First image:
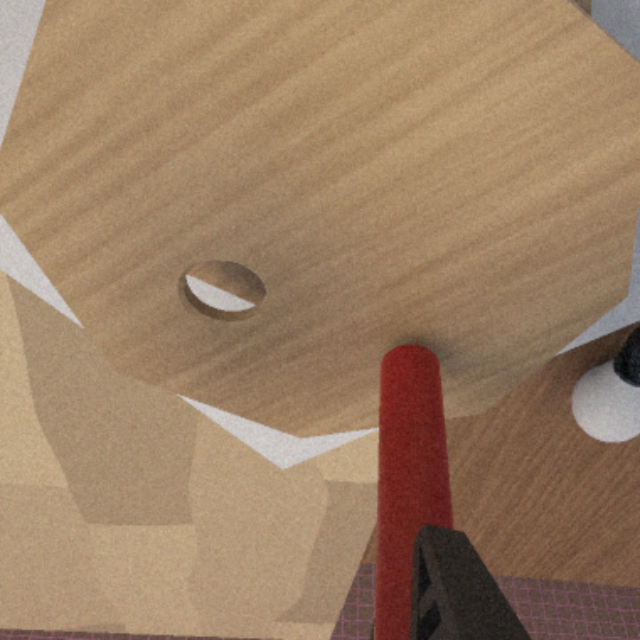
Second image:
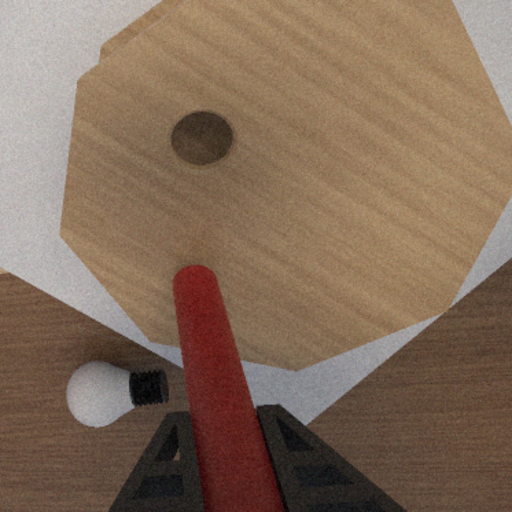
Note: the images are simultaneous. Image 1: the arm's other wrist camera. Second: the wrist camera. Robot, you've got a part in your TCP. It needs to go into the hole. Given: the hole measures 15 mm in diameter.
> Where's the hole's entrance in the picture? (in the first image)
(224, 295)
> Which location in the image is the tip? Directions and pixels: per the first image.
(410, 367)
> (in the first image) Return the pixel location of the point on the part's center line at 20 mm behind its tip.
(412, 441)
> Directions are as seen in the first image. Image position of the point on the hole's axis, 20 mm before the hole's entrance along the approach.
(206, 376)
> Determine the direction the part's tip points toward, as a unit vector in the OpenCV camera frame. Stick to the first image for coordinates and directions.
[-0.01, -0.63, 0.78]
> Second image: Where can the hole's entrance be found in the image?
(201, 143)
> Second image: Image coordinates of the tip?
(194, 284)
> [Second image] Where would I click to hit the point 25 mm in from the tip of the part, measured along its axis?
(208, 347)
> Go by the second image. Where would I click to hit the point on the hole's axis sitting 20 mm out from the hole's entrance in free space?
(203, 179)
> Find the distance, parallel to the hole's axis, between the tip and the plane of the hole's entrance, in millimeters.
4 mm
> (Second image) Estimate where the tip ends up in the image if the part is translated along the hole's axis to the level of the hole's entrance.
(194, 274)
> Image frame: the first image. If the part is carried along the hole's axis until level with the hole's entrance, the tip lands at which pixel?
(409, 352)
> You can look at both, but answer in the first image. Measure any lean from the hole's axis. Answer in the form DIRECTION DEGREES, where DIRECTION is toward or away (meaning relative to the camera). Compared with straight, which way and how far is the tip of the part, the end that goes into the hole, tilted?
away 7.2
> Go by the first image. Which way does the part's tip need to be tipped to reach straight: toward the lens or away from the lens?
Toward the lens, by 7.2°.
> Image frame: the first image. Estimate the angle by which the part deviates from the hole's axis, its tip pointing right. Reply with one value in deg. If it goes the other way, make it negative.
2.8
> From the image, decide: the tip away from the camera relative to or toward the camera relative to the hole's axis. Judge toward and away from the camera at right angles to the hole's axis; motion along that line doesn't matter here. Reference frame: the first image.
Away
